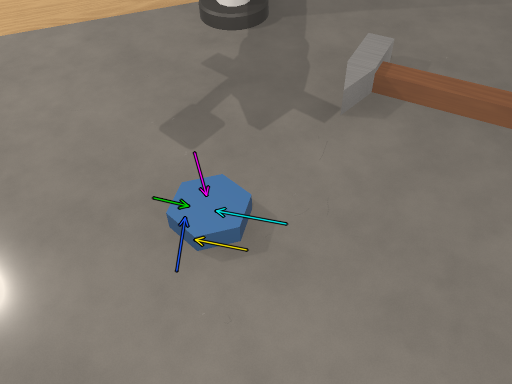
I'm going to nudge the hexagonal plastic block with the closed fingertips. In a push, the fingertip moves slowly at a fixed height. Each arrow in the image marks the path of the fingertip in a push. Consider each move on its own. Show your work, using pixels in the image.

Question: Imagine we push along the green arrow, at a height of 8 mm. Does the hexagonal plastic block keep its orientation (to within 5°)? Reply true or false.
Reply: Center of mass: (210, 210)
Path: (153, 197) to (188, 205)
The line of the push goes through the center of mass.
That leaves almost no lever to turn it.
Answer: true

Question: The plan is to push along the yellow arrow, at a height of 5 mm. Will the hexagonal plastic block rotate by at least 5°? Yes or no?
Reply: Center of mass: (210, 210)
Path: (246, 250) to (195, 239)
Looking along the push, its line passes 27 mm left of the center of mass.
Pushing on the left turns it clockwise.
Answer: Yes
